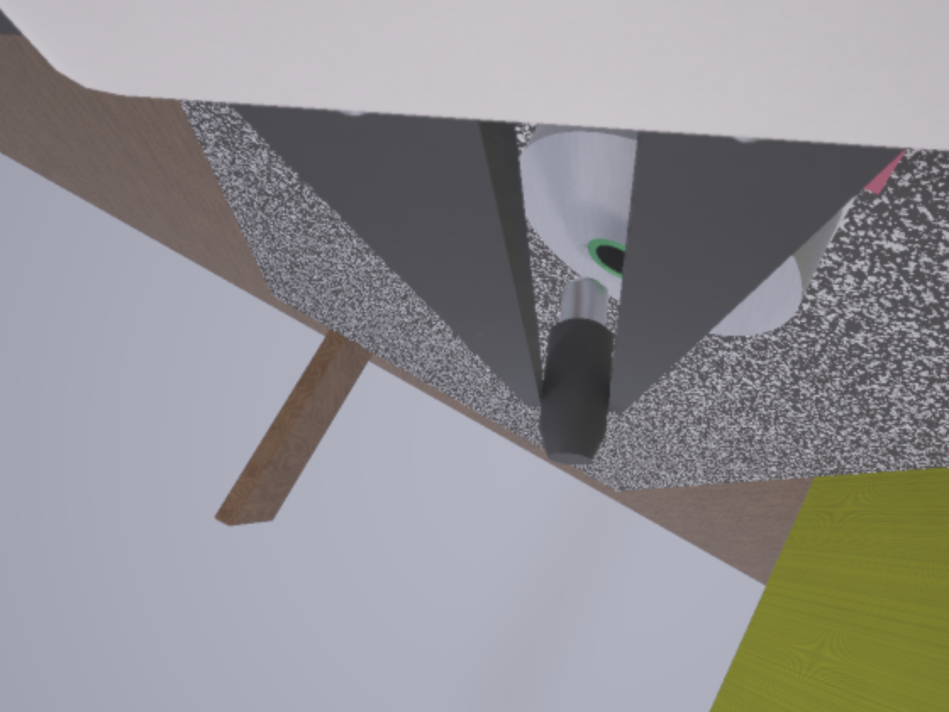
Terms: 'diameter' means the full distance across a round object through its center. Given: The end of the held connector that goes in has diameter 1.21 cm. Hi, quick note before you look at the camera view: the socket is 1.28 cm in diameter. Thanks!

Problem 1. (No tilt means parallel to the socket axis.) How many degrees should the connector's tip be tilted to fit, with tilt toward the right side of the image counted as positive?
21°

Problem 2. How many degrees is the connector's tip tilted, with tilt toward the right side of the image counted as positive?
-21°

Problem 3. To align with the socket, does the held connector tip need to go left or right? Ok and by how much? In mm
4.2 mm right

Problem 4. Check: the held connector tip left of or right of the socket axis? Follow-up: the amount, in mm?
4.2 mm left

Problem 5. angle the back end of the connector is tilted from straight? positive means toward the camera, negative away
+7°

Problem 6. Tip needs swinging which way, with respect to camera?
Toward the camera.

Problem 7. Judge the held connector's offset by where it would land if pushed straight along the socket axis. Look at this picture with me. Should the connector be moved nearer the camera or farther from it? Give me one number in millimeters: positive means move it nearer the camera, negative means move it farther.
+5.2 mm

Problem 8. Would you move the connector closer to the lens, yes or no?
Yes
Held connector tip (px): (586, 285)
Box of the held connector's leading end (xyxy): [570, 277, 602, 292]
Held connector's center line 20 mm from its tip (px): (579, 356)
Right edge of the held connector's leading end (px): (601, 288)
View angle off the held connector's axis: 62°
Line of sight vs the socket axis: 64°
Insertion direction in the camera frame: [0.46, -0.87, 0.19]
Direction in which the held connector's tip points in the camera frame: [0.10, -0.96, 0.25]
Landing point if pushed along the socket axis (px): (599, 260)
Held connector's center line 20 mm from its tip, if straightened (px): (551, 349)
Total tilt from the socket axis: 22°
